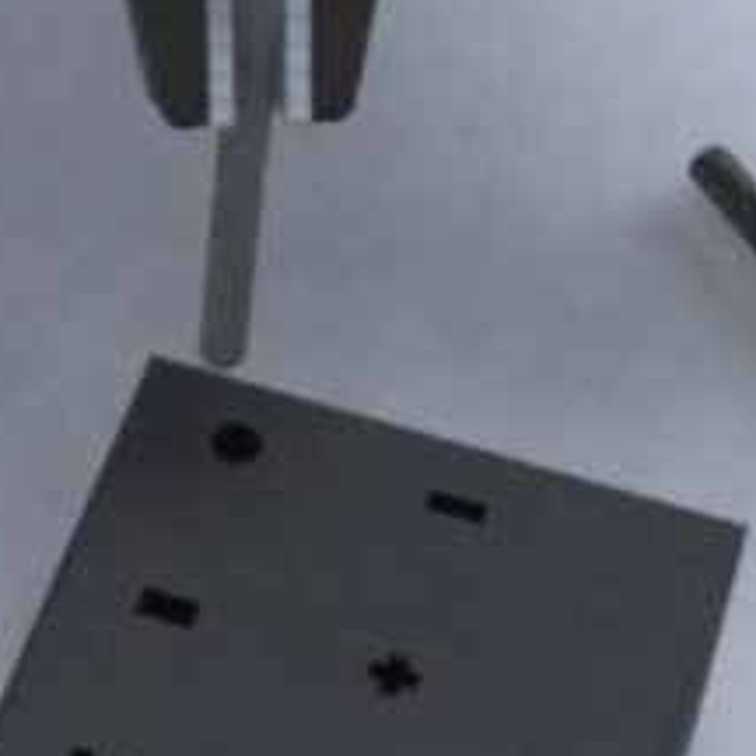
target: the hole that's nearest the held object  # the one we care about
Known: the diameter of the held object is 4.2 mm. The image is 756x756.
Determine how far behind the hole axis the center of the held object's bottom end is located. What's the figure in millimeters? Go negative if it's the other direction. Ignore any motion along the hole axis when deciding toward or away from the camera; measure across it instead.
-3
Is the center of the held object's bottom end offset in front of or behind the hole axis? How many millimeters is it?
in front, 3 mm
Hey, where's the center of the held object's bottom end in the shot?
(222,351)
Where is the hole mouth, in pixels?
(236,442)
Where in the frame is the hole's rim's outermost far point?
(238,422)
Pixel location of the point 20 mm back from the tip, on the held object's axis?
(238,195)
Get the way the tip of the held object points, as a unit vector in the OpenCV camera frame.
[-0.02, 0.62, 0.78]
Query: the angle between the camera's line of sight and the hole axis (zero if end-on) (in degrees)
38.9 degrees
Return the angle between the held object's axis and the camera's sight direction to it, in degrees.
40.1 degrees
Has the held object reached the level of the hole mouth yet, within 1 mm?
no
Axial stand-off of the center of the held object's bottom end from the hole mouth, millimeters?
16 mm
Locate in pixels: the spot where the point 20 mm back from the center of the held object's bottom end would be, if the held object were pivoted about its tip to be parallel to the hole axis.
(238,195)
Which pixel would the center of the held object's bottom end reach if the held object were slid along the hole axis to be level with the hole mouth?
(210,469)
